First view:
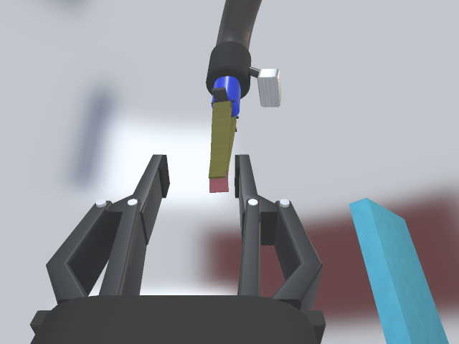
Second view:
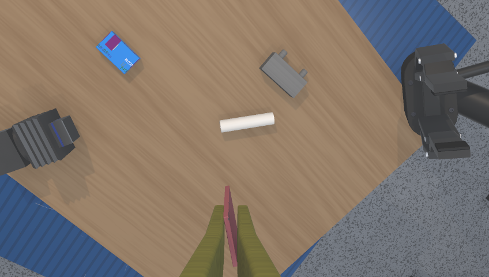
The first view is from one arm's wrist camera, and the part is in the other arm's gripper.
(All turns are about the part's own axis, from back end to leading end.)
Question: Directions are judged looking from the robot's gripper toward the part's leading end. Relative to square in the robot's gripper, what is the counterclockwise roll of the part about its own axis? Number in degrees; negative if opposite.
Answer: 10
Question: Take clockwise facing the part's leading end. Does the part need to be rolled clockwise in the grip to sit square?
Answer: No
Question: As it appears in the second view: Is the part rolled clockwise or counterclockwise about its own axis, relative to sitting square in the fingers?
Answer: Counterclockwise
